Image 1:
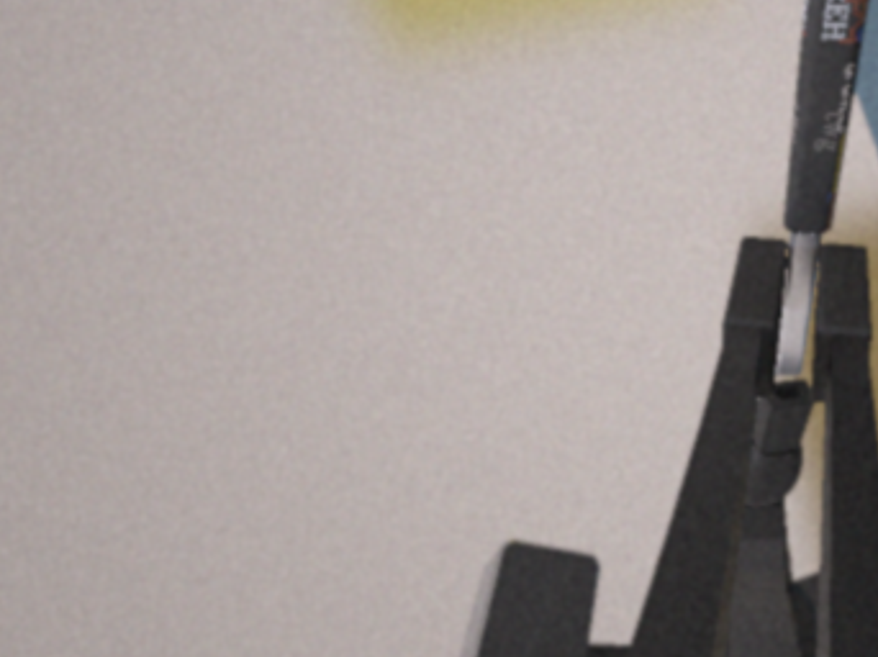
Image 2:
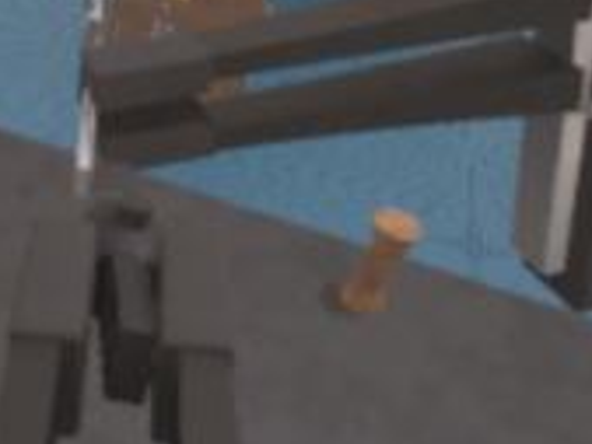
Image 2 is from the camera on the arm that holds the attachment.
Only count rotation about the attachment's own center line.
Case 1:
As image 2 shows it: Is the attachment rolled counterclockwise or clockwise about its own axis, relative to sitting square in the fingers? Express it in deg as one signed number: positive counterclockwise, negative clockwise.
-9

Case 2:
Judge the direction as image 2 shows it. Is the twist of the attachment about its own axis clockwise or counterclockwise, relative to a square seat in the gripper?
Clockwise

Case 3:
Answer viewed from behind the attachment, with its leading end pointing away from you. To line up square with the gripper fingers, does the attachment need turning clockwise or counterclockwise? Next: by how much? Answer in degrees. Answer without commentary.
Counterclockwise, 9°
